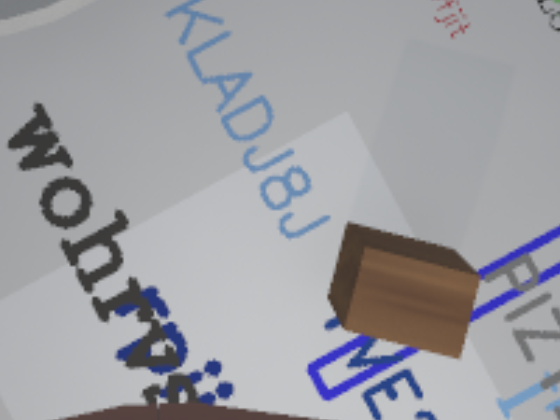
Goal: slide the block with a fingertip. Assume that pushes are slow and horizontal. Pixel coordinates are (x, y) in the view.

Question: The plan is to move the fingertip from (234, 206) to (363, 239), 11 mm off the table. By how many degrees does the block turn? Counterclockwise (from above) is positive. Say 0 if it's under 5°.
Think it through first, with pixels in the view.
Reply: In the view, it goes mostly right.
The center of mass is at (401, 287).
The push's line passes above the center of mass.
Pushing right, above the center of mass, turns it clockwise.
Answer: -25
